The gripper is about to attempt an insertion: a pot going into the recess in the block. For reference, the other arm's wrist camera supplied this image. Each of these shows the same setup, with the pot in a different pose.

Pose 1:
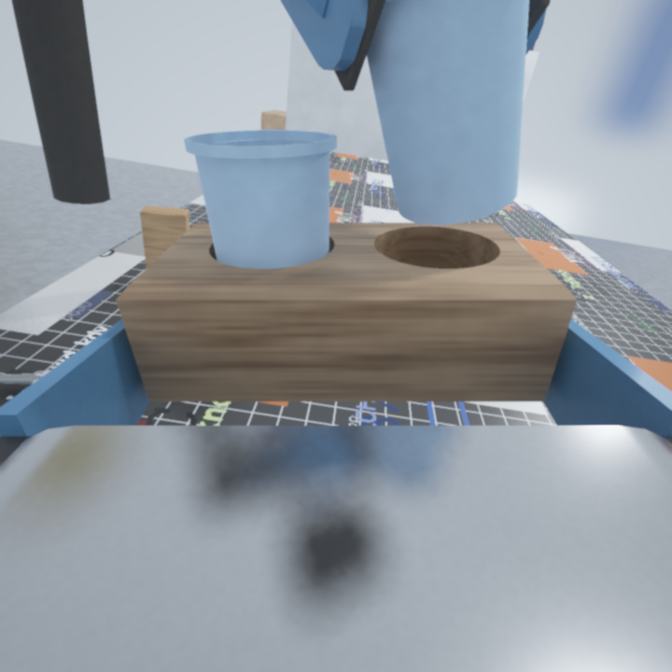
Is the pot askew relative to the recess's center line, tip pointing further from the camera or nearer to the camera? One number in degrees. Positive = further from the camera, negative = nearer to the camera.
10

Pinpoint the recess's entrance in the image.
(435, 244)

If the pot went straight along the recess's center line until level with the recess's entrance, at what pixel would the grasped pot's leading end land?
(448, 246)

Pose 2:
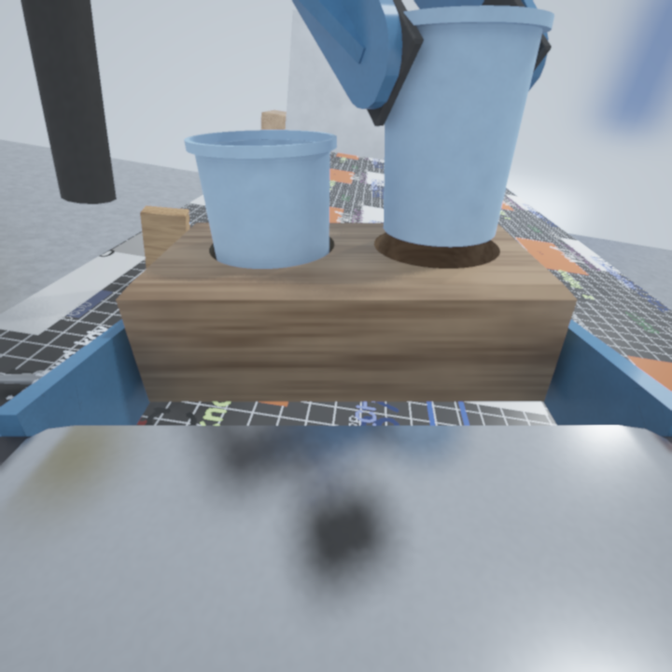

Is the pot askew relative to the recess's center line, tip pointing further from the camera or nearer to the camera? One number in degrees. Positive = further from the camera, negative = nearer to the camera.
0

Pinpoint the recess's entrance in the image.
(435, 244)

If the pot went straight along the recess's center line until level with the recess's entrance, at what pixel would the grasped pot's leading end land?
(436, 244)

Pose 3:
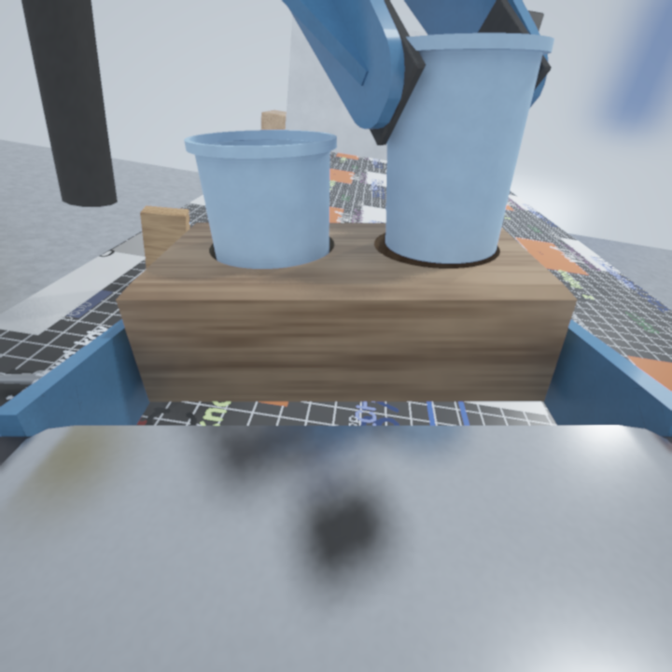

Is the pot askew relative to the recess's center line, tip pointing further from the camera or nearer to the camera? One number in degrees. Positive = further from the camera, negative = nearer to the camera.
0

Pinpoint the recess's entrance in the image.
(435, 244)

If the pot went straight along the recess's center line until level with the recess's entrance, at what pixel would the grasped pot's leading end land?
(439, 245)

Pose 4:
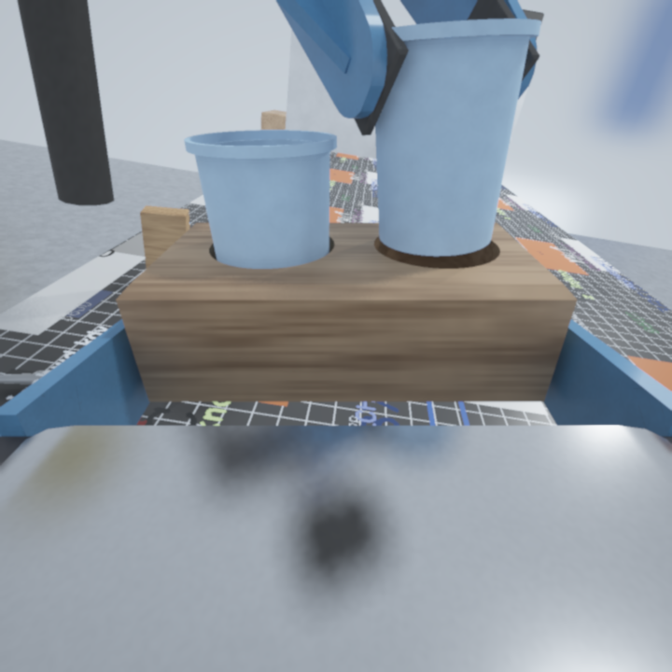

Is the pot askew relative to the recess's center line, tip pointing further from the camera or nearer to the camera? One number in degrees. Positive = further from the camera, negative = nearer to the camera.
2

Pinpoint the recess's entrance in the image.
(435, 244)

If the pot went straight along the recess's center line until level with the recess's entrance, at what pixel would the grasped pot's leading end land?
(432, 245)

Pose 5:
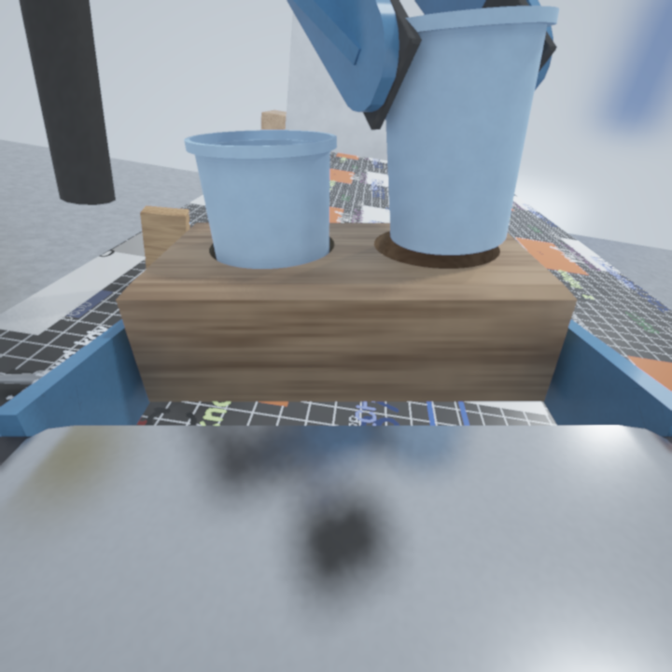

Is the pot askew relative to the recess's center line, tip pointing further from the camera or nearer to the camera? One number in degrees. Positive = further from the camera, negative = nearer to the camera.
2

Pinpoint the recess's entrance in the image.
(435, 244)

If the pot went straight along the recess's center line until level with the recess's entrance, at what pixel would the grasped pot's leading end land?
(444, 248)

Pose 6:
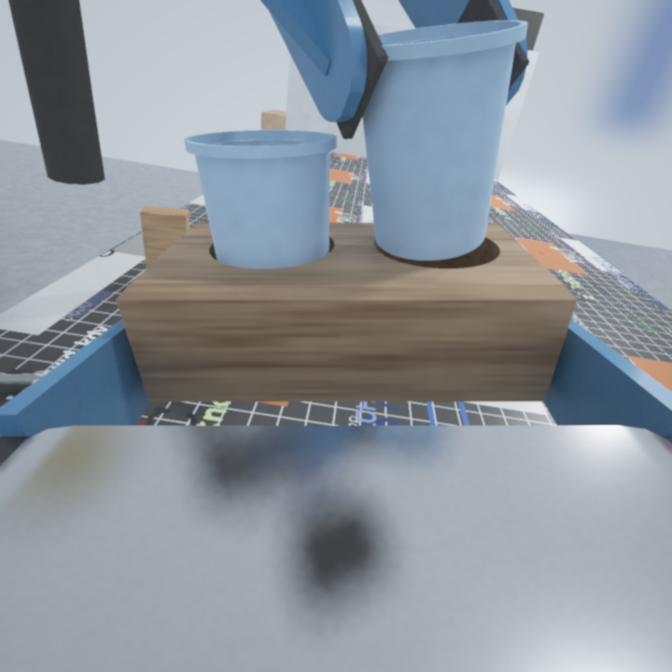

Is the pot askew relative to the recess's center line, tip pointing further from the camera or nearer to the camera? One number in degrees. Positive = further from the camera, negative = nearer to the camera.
9

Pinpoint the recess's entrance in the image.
(435, 244)

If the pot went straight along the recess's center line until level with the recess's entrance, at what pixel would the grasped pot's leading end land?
(427, 242)

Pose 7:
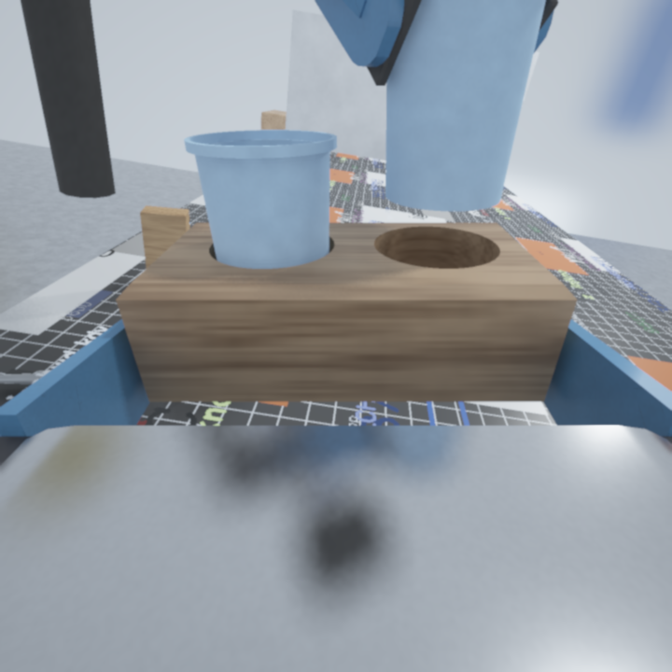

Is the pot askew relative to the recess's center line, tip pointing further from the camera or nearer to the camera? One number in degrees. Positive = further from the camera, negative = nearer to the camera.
0

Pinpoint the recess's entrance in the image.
(435, 244)

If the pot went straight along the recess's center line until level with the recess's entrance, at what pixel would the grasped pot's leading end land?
(436, 242)
